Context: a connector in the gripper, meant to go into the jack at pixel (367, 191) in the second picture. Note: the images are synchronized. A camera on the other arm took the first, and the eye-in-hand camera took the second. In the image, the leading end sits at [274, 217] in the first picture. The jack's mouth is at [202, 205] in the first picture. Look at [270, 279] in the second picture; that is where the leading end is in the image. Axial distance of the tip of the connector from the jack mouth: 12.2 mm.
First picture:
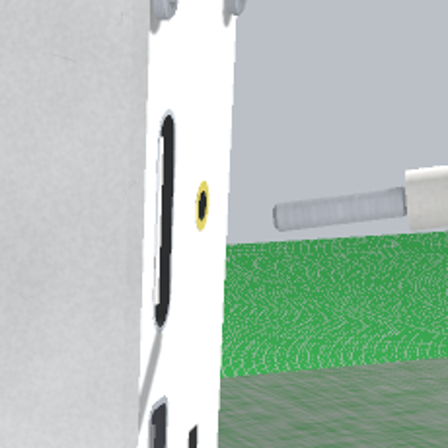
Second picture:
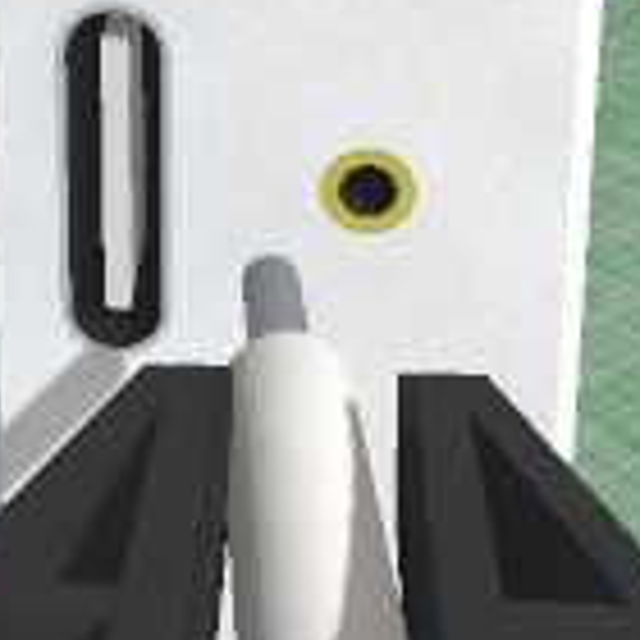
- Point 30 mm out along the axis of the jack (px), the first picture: [413, 216]
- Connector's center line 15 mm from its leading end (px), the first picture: [385, 203]
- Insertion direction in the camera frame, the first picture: [-0.93, -0.12, 0.36]
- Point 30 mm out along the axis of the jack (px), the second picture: [374, 438]
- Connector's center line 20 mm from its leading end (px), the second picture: [288, 410]
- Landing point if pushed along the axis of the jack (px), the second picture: [275, 190]
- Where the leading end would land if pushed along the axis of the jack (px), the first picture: [189, 213]
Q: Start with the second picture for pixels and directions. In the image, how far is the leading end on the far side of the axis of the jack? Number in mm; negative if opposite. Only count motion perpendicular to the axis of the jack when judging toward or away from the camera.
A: 0.2
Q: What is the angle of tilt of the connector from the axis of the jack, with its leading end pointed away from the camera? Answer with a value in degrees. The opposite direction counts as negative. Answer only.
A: 9.5
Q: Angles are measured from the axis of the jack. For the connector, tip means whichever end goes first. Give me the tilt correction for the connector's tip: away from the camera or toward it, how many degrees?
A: Toward the camera, 9.5°
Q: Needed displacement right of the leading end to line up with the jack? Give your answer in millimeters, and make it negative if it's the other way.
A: 6.9
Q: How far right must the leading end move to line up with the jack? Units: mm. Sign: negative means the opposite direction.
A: 6.9
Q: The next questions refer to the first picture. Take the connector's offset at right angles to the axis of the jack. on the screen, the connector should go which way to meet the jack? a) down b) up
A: b
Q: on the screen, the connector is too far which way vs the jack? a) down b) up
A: a
